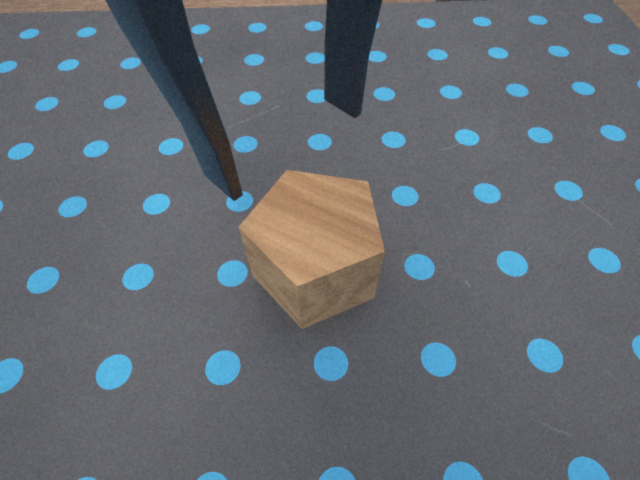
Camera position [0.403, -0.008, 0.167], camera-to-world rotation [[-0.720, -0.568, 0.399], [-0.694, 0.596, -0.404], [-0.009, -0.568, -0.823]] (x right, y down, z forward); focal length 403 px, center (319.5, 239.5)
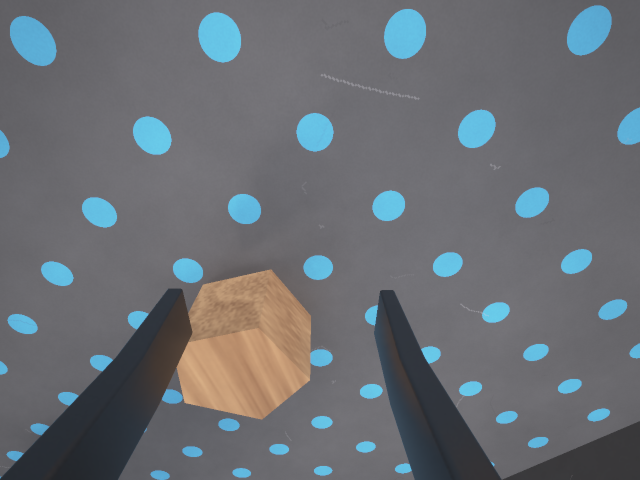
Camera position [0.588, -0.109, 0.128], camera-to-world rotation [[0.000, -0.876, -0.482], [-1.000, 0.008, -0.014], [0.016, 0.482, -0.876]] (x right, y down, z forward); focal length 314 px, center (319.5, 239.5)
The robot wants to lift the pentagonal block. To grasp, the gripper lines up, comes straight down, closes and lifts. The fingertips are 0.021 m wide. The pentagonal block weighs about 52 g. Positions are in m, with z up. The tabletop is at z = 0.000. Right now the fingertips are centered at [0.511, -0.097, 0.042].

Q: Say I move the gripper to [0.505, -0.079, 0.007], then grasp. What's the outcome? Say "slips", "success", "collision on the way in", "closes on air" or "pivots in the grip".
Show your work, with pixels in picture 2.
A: Open fingertips: [176, 270] and [322, 271]
Their height above the table: 0.007 m
Way in: clear.
The fingers overlap it by 0.032 m from their tips.
They meet a corner or a slope.
That's too steep for friction to hold.
Answer: slips
